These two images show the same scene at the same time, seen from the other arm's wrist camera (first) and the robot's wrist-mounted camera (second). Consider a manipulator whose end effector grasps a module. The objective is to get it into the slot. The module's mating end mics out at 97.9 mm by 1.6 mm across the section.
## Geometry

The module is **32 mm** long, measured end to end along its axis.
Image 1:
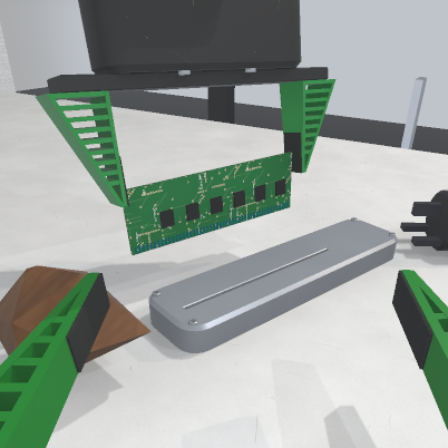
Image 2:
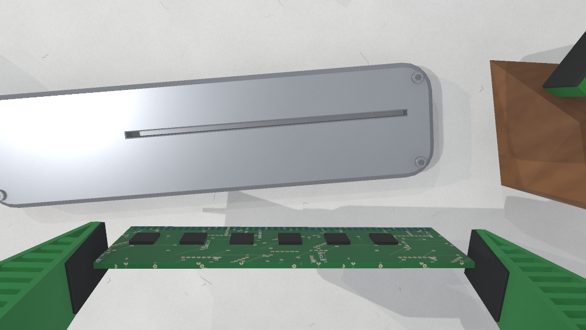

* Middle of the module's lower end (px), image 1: (218, 228)
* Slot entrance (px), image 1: (265, 274)
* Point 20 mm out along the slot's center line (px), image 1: (267, 238)
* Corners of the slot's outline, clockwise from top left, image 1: (187, 305), (324, 249), (326, 250), (190, 307)
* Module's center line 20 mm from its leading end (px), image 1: (216, 192)
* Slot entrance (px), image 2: (266, 123)
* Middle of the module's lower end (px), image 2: (284, 229)
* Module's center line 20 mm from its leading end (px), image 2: (287, 249)
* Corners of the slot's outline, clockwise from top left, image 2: (131, 131), (401, 110), (401, 115), (132, 137)
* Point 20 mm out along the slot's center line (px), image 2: (262, 127)
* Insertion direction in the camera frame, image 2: [0.00, -0.15, 0.99]
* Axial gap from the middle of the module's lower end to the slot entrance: 14.4 mm
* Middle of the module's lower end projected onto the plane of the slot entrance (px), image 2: (284, 217)
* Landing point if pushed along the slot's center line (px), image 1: (218, 253)

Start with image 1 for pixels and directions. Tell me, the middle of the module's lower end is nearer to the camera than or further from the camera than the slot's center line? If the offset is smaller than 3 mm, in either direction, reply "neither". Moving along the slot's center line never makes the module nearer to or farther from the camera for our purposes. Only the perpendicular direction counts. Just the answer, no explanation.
Further

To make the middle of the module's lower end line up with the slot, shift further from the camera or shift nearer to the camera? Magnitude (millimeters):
Nearer, 23.0 mm

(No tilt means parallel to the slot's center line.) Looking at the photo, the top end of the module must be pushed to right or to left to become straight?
right

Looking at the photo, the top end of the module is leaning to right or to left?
left

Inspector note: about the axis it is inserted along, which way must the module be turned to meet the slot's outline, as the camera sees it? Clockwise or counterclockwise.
counterclockwise

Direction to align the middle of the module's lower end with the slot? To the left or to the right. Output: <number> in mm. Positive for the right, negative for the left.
25.0

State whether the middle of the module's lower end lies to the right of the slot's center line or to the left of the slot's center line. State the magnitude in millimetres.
Left, 25.0 mm

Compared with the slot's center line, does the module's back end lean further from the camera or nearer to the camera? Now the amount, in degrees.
Nearer, 2 degrees

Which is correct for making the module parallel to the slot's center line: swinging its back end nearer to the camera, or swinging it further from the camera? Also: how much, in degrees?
Further, 2 degrees

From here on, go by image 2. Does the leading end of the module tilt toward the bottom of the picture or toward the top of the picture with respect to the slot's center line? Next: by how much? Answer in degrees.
0 degrees

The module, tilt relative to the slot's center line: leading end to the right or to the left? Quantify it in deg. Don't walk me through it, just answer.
Left, 3 degrees

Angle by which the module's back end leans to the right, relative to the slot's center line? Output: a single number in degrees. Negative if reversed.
3
